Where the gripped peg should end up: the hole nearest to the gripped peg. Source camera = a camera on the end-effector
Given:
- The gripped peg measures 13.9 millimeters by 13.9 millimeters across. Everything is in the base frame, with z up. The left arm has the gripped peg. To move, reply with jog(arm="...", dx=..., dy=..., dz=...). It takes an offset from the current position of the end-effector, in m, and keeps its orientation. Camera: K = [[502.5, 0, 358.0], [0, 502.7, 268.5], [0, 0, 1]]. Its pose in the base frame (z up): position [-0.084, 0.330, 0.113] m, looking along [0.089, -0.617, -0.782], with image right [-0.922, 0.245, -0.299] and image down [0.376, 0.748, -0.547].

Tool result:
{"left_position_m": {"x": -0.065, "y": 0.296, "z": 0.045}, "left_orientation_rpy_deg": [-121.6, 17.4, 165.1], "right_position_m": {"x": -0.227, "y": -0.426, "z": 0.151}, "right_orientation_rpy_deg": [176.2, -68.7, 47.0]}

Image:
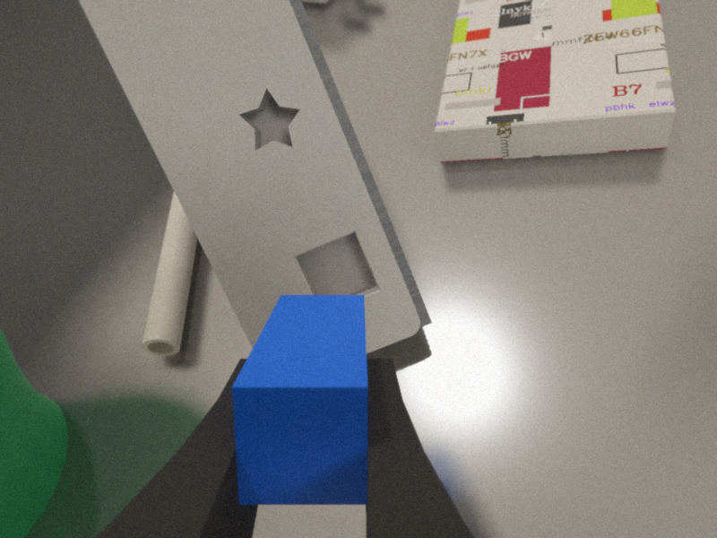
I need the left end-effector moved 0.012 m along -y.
jog(arm="left", dx=0.000, dy=-0.012, dz=0.000)
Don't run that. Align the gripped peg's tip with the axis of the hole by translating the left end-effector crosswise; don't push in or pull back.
jog(arm="left", dx=-0.002, dy=-0.001, dz=0.002)
